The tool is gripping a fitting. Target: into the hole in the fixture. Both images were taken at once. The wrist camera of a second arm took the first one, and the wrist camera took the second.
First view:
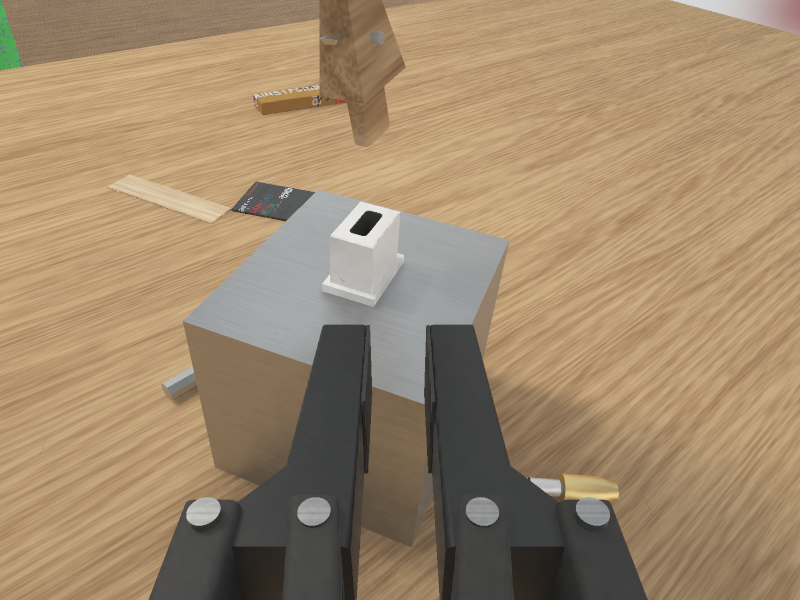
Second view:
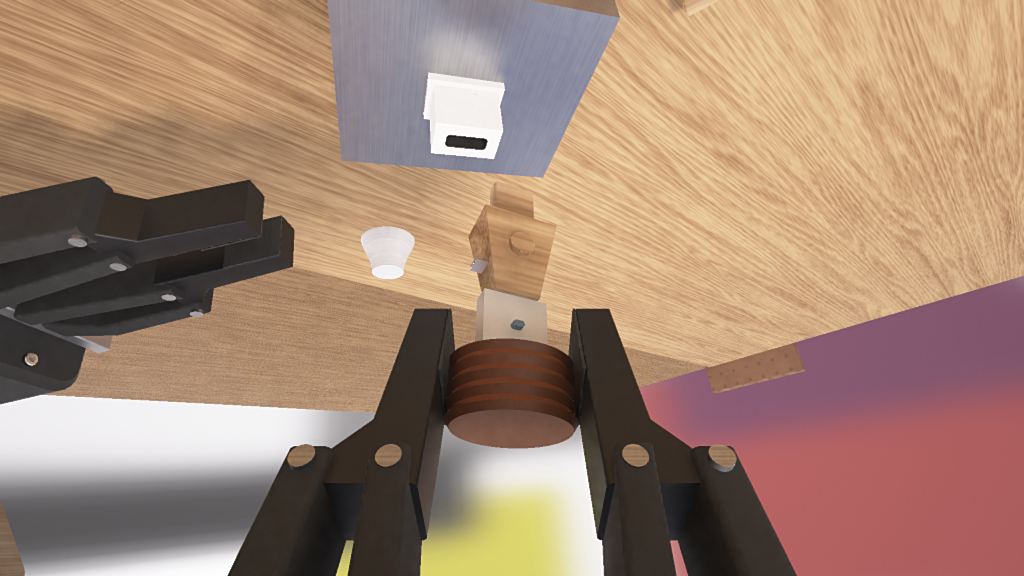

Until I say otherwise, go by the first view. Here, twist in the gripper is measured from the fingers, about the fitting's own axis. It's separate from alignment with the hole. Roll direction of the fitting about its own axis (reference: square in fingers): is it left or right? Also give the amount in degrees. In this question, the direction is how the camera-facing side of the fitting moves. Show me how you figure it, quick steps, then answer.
Across its tip, its midline runs from (366,134) to (379,136)
Square in the fingers, that would run from (364,135) to (380,134)
So it's rolled about 23° left
=> Left, 23°
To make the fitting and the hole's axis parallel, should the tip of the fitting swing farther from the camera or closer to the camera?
Closer
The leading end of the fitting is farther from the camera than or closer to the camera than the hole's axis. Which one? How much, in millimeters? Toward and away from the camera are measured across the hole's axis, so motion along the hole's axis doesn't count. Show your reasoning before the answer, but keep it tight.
The first view: tip at (372,135), hole at (366,222)
The second view: tip at (511,192), hole at (466,142)
Let g be the gap along the axis, d the offset away from the first view's camera, and s the offset to the right in the first view
s ≈ 1.0 mm
In the first view it looks 27.8 mm out along the axis: 0.84 g + 0.54 d = 27.8
In the second view it looks 13.9 mm across the axis (right is positive): 0.99 d + 0.16 s = 13.9
Solving: g = 24.2 mm, d = 13.9 mm
=> Farther, 13.9 mm
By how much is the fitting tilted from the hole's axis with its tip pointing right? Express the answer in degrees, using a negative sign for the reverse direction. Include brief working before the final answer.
Tip at (372,135)
30 mm back along its center line: (356,40)
If it were straight, that would be at (376,37)
The difference has a component of 20.3 px left
At about 3.51 px/mm, that's 20.3 / 3.51 = 5.8 mm
Its rear end leans asin(5.8 / 30) = 11° that way, so its tip points right
=> 11
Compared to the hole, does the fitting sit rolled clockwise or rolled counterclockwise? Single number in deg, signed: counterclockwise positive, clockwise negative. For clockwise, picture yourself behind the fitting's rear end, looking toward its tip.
-9
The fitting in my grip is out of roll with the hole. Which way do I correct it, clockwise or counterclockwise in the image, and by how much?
Counterclockwise, by 9°.
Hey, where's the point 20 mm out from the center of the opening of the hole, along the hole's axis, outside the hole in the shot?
(368,167)
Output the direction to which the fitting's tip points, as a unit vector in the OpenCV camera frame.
[0.13, 0.71, 0.70]
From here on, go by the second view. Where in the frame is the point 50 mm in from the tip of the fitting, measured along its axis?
(511,317)
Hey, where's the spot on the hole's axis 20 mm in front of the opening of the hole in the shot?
(470,187)
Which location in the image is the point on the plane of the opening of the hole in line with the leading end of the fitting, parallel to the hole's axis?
(504,137)
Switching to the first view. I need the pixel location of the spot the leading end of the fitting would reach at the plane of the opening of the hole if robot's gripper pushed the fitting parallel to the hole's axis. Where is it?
(370,200)
